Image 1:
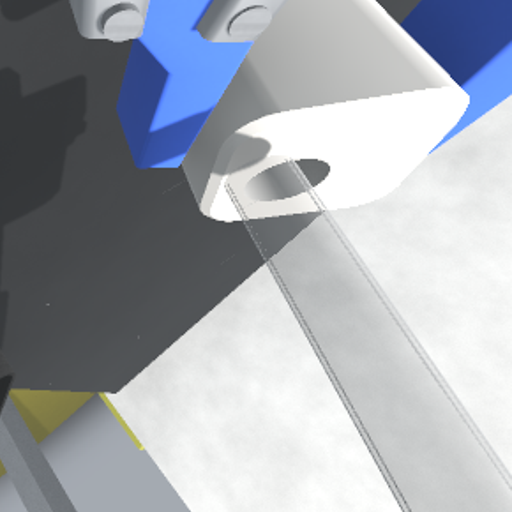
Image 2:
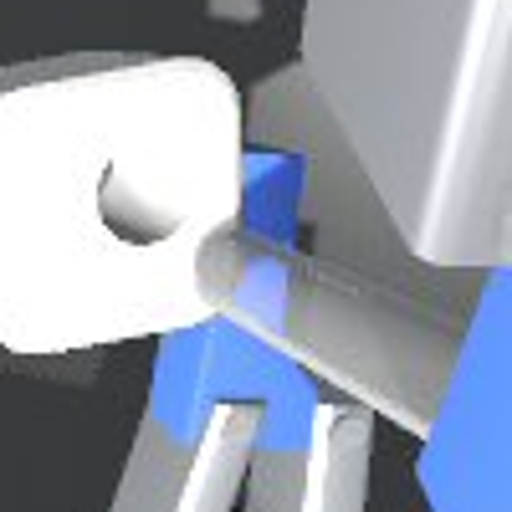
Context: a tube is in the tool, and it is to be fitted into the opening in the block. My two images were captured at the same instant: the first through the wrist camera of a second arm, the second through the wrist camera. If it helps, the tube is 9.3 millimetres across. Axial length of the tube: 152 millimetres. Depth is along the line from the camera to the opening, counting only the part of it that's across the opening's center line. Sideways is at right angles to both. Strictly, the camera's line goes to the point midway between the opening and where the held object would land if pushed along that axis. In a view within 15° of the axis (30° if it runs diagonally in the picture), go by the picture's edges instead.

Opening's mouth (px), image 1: (285, 181)
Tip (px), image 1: (258, 174)
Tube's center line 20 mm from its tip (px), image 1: (344, 315)
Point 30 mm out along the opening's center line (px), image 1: (400, 386)
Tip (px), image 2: (233, 271)
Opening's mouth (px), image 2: (148, 191)
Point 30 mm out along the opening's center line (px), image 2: (260, 228)
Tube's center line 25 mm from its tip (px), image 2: (320, 316)
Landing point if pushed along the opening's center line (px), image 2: (219, 265)
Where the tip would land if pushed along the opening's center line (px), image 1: (246, 152)
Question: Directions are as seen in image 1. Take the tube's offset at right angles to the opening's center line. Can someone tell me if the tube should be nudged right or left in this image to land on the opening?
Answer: It should be nudged right.
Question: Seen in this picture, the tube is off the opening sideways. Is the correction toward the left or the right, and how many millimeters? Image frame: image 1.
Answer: Toward the right, 2.8 mm
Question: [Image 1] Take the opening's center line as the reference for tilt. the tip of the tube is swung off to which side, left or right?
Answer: left
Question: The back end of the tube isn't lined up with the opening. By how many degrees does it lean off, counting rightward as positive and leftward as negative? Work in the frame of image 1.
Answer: +3.4°
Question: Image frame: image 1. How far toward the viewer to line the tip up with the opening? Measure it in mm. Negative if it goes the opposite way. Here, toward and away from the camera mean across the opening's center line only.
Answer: -12.6
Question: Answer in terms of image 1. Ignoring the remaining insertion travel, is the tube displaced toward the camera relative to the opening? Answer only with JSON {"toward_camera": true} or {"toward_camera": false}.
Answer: {"toward_camera": true}
